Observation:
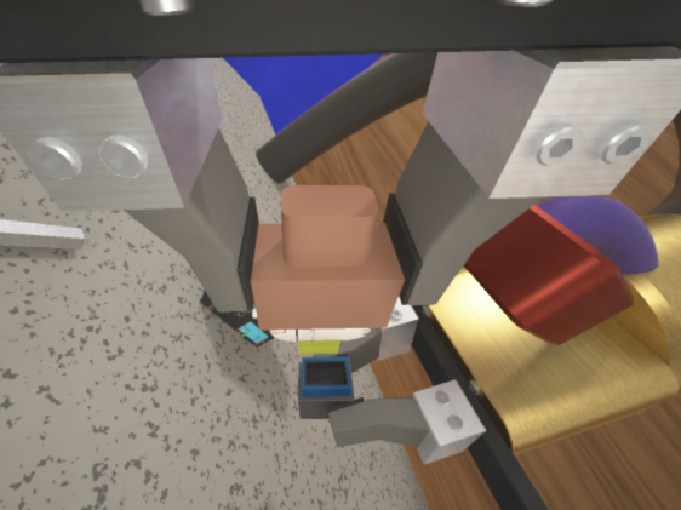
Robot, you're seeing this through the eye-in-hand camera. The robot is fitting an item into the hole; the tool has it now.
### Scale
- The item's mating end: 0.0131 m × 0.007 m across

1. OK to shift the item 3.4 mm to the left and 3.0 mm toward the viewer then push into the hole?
Not yet. That move goes the wrong way. Move the item 3.4 mm to the right and 3.0 mm toward the viewer. Then guide it straight in.
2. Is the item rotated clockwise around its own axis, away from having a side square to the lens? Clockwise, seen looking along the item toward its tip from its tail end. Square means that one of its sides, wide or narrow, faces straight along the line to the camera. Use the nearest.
no
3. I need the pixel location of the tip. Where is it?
(317, 344)
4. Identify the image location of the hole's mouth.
(325, 372)
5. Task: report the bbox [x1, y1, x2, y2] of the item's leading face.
[299, 335, 336, 354]
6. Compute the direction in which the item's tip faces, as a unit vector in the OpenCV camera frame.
[-0.01, 0.72, 0.69]
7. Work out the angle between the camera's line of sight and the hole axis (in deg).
22°
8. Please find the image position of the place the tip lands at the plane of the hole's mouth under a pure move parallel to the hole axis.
(317, 364)
